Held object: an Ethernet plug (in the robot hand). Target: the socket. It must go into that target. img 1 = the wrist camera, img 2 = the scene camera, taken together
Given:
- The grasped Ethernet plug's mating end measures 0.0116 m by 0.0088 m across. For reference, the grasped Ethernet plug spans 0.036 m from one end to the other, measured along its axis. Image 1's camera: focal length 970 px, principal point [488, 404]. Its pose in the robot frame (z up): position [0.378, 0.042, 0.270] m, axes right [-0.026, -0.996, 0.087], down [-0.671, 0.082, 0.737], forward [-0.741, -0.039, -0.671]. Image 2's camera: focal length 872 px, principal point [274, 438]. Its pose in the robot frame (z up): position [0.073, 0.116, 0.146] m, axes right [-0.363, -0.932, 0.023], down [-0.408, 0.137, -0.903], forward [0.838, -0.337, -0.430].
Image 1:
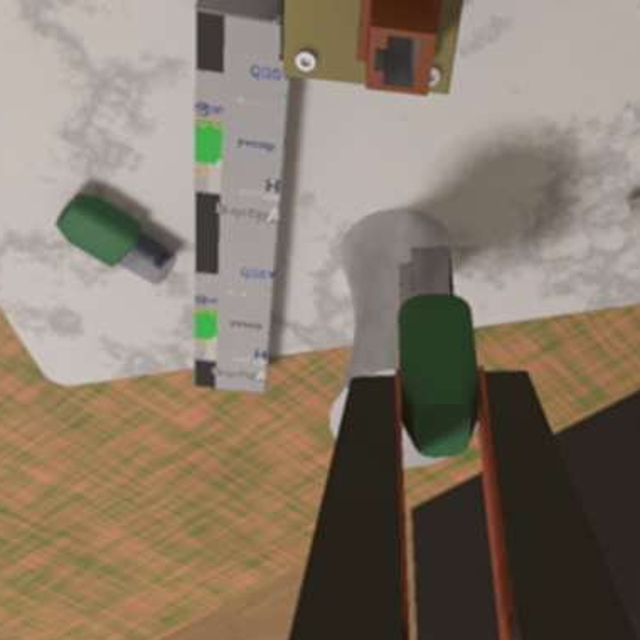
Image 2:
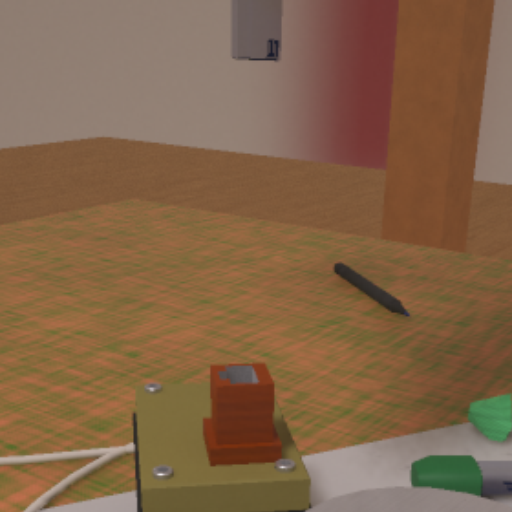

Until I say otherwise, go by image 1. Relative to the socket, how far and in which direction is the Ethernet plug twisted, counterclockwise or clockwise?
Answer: It's twisted 8.3° counterclockwise.
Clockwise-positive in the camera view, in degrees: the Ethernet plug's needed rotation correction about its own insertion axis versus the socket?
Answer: 8.3°
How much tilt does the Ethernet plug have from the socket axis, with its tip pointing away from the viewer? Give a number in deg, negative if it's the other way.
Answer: -0.5
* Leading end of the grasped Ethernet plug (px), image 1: [430, 272]
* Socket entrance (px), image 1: [400, 62]
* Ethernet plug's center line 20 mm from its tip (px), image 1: [436, 353]
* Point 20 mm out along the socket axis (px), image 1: [403, 110]
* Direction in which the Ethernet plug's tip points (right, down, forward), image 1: [-0.09, -0.74, 0.66]
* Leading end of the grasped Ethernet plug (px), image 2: [258, 59]
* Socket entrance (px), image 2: [241, 374]
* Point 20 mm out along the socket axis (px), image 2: [242, 298]
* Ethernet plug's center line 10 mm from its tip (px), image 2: [259, 8]
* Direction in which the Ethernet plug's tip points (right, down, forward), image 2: [-0.02, 0.90, 0.44]
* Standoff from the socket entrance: 73.7 mm
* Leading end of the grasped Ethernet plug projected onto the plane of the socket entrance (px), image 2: [253, 372]
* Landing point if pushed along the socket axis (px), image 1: [415, 61]
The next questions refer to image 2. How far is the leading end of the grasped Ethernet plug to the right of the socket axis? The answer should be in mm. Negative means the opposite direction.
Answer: 3.1
